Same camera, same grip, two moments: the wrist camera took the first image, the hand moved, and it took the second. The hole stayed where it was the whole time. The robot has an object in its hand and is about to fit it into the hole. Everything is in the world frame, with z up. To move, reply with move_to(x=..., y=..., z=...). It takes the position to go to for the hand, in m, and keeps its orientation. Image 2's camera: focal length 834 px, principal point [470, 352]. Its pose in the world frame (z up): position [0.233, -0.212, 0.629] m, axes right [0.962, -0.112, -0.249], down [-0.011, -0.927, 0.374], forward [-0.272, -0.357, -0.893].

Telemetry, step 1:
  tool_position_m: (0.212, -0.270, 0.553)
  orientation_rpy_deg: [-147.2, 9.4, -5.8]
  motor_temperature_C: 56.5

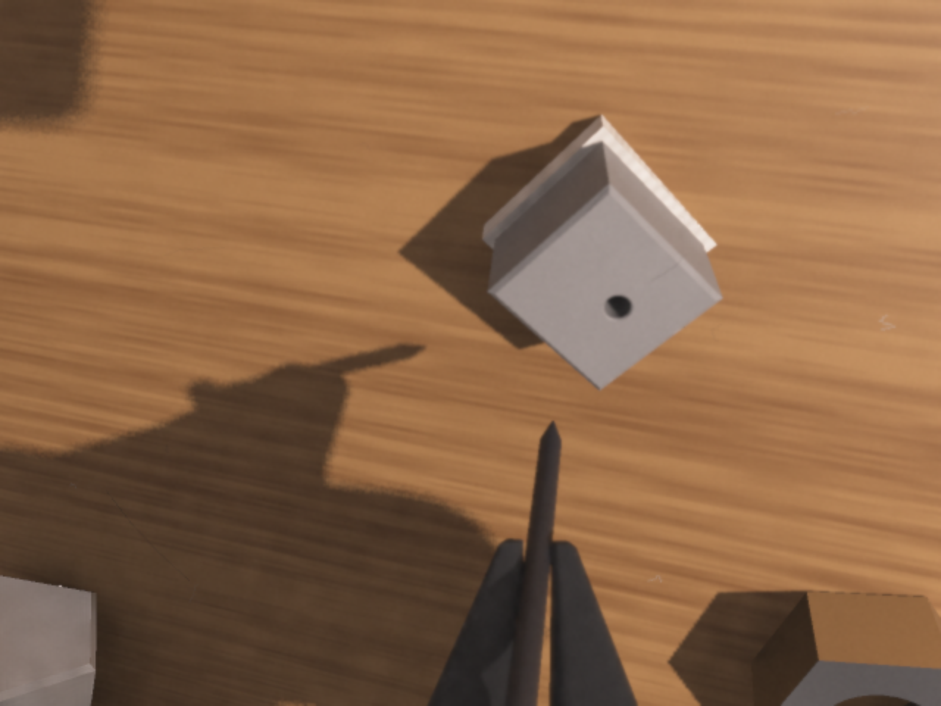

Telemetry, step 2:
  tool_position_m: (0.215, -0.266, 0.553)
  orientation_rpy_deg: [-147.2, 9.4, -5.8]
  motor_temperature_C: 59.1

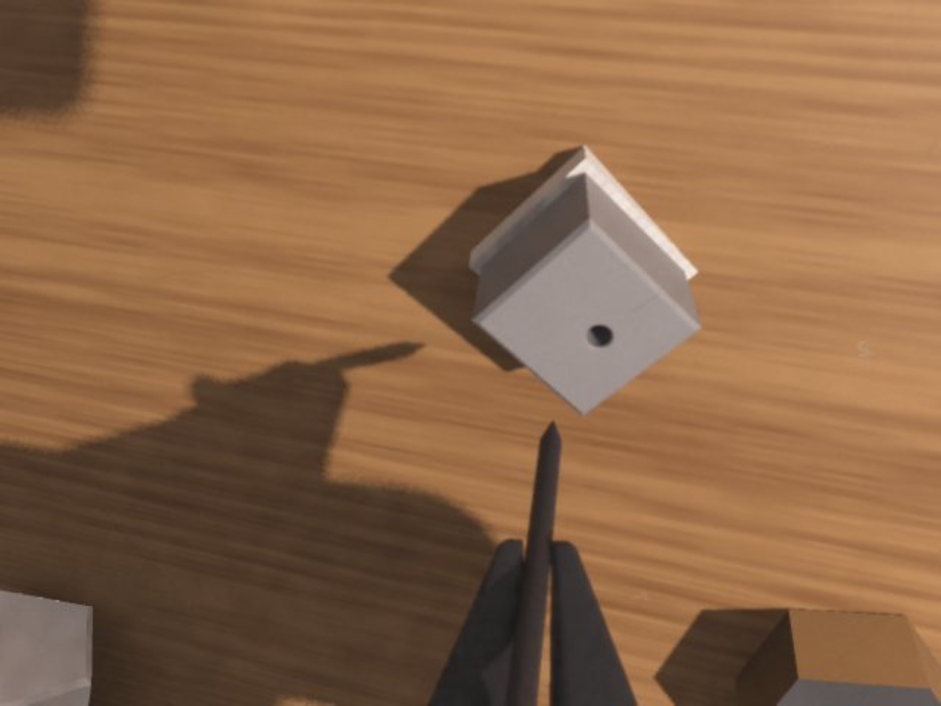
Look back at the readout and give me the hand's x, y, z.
(0.215, -0.266, 0.553)
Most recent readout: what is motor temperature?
59.1 C
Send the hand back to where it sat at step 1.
move_to(x=0.212, y=-0.270, z=0.553)
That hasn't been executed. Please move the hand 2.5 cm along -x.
move_to(x=0.190, y=-0.266, z=0.553)
